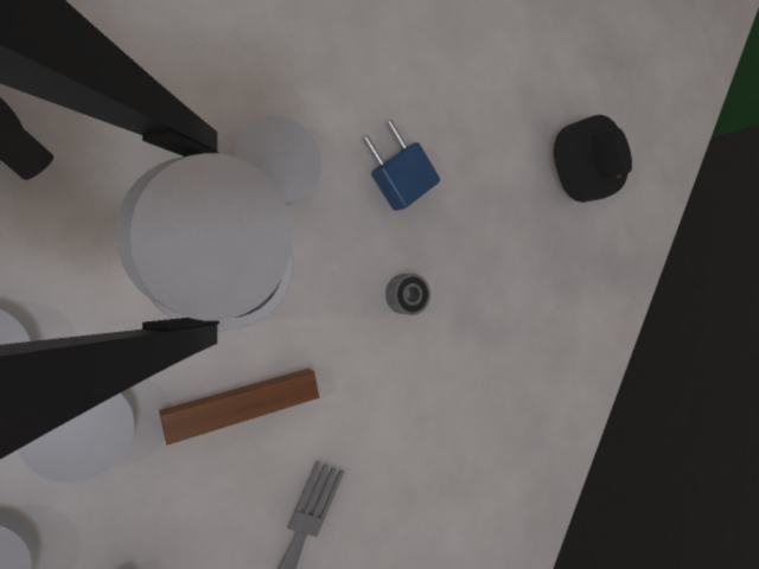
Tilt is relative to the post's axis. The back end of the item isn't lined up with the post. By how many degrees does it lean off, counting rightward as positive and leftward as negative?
+15°
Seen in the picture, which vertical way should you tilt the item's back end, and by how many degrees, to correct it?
Up, 7°
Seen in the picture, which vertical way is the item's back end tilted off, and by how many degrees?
Down, 7°
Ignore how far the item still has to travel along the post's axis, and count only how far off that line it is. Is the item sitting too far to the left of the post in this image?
Yes
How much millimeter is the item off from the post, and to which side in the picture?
9.7 mm to the left
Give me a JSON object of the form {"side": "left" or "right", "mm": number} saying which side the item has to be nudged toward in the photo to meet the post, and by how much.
{"side": "right", "mm": 9.7}
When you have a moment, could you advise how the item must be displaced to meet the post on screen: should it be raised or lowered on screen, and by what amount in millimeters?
Lowered, 7.7 mm
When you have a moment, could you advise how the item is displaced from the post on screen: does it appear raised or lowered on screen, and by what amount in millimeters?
Raised, 7.7 mm
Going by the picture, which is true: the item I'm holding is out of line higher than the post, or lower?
higher
